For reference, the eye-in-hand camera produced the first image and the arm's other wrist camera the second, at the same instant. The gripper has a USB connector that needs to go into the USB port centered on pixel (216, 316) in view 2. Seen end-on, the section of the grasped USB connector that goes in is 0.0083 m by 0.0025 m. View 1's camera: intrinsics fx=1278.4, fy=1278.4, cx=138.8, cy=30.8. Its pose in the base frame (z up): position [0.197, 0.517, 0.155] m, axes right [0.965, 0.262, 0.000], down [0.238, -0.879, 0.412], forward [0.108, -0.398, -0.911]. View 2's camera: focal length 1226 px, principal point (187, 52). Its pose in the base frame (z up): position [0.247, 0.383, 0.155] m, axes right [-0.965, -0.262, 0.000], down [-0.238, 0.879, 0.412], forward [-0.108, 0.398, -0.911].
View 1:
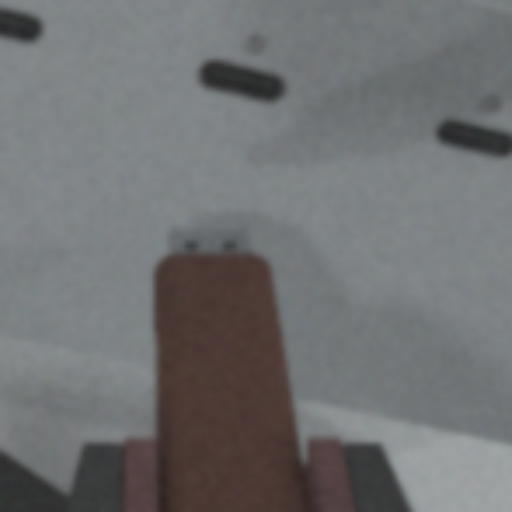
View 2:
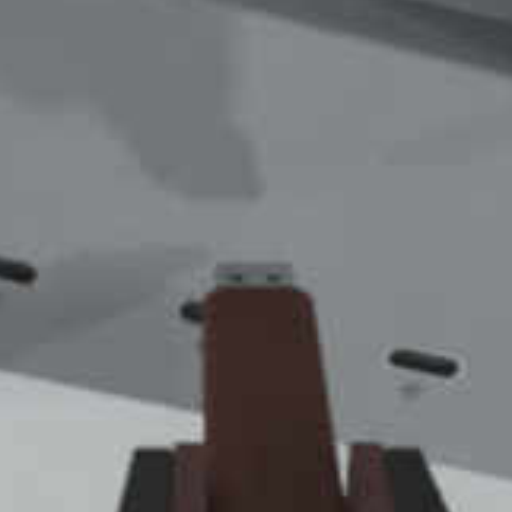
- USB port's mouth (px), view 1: (242, 81)
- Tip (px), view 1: (208, 237)
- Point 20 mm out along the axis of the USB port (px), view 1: (259, 185)
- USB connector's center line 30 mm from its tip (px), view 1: (227, 455)
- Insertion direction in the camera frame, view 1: [0.00, -0.41, 0.91]
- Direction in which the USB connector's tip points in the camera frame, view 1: [0.00, -0.41, 0.91]
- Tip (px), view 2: (253, 270)
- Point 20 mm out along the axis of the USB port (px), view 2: (220, 439)
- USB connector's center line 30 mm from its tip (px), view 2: (271, 483)
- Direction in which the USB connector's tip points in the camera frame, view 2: [0.00, -0.41, 0.91]
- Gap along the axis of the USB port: 9 mm
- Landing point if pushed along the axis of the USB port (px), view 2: (249, 222)
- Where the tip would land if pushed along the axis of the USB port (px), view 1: (204, 188)
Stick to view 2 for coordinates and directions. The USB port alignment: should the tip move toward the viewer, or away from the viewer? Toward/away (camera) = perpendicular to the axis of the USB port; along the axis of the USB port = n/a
Away
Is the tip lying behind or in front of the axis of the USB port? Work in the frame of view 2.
In front
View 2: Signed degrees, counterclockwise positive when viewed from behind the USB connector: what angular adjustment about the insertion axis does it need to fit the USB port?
-15
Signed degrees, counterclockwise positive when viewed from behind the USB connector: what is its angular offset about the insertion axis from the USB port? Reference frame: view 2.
+15
